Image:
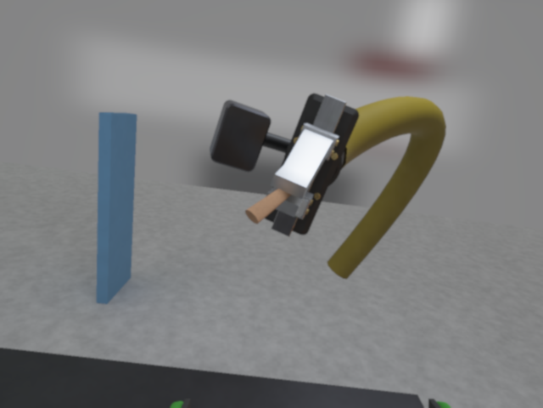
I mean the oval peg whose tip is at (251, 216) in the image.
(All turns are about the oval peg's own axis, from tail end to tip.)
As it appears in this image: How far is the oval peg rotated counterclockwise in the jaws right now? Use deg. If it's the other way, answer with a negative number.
-24
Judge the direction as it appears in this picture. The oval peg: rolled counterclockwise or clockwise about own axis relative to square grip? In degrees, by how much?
clockwise, 24 degrees
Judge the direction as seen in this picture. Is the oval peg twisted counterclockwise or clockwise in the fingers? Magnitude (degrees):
clockwise, 24 degrees
